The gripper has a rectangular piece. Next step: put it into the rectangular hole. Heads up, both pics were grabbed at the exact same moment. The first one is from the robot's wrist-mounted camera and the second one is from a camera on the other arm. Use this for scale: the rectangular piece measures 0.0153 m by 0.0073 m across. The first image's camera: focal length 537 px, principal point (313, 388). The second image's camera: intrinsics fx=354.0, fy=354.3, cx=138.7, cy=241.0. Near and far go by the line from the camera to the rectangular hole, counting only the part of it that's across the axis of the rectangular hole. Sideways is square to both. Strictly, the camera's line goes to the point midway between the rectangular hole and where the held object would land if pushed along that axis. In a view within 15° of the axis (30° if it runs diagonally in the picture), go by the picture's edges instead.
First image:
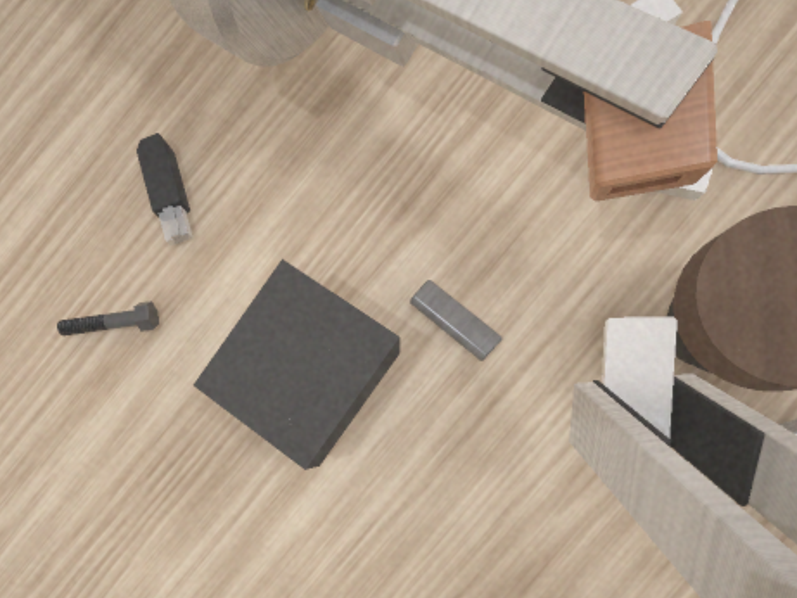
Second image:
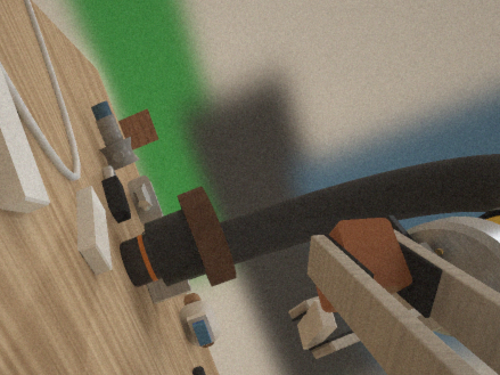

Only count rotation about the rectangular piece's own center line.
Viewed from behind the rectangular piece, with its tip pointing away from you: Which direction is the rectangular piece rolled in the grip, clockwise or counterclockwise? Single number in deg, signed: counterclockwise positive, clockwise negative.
+19

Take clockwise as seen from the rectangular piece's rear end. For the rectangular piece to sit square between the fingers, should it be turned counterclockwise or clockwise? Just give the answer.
Clockwise

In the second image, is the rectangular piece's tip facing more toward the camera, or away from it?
Toward
